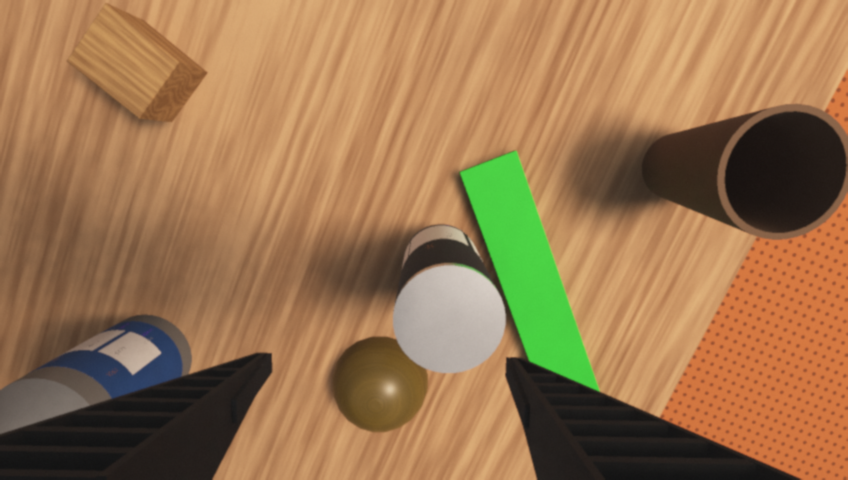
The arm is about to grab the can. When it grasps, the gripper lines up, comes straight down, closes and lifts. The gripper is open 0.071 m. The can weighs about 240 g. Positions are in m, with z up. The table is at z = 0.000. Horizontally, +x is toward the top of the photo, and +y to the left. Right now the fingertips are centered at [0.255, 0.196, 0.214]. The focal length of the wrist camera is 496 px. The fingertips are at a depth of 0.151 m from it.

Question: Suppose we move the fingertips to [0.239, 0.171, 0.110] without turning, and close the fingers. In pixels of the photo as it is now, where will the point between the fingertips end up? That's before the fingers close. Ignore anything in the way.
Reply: [453, 308]

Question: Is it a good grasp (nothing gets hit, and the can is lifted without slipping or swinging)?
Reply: Yes

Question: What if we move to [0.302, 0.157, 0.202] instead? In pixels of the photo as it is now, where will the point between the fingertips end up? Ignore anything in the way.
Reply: [514, 206]

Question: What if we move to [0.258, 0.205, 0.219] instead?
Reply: [358, 364]

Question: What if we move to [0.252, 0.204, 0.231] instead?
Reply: [356, 400]

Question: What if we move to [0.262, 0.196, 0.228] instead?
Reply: [385, 361]

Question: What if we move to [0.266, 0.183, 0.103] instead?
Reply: [429, 255]

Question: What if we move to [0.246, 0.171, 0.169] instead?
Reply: [462, 336]

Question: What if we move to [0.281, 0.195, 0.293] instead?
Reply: [357, 428]
